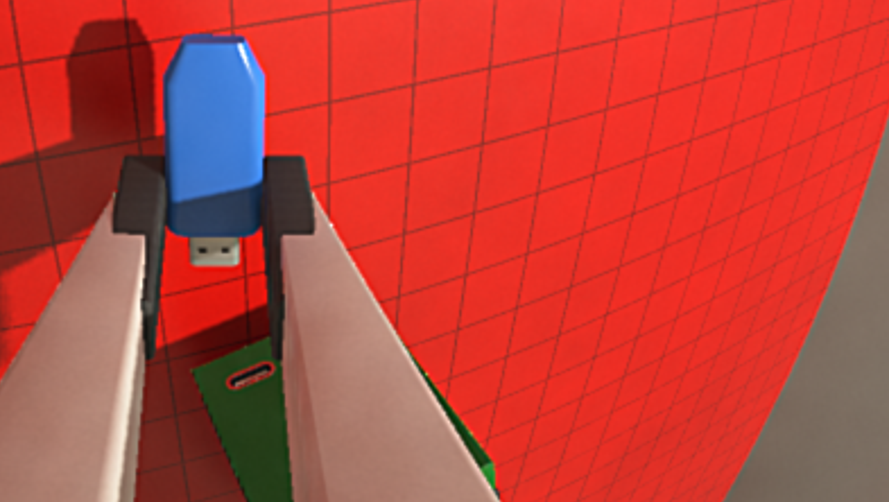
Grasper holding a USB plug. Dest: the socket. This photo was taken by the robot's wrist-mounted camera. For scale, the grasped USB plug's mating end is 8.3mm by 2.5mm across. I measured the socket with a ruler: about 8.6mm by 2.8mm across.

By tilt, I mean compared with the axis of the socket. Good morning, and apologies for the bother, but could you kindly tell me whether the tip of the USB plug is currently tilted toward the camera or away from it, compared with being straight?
Toward
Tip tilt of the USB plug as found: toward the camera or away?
As found, the tip is tilted 2° toward the camera.
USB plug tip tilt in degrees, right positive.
-15
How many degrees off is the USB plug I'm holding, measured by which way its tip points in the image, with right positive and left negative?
-15°
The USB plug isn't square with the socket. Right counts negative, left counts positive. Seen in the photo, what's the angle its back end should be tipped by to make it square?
15°
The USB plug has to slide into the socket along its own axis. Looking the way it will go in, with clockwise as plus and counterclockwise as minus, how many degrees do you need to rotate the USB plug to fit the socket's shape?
-17°
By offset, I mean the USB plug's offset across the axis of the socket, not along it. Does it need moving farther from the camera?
Yes.
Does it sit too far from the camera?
No.
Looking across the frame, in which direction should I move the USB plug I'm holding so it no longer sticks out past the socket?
To the left.
